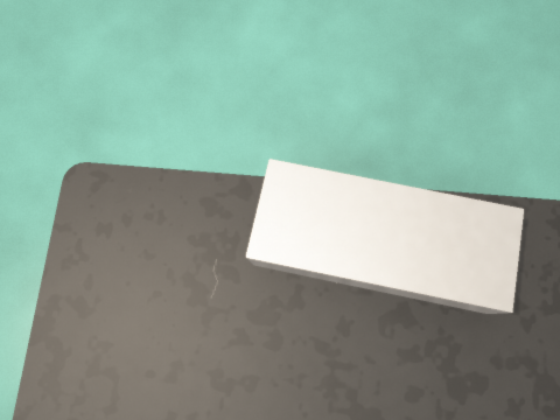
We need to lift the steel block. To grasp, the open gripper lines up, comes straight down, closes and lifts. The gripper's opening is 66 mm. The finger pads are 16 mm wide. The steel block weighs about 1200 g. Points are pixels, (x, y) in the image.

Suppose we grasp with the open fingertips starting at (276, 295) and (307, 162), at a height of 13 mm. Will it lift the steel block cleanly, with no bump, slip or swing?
No.
